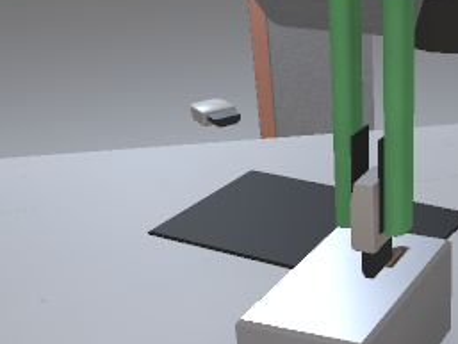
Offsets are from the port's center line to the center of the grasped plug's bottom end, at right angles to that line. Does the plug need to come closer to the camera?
No.
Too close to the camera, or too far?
Too close.
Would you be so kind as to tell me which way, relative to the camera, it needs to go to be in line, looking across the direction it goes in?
Away from the camera
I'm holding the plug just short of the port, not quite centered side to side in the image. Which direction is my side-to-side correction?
Rightward.
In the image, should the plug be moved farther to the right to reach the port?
Yes
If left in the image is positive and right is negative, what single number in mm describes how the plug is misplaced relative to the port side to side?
+5.2 mm
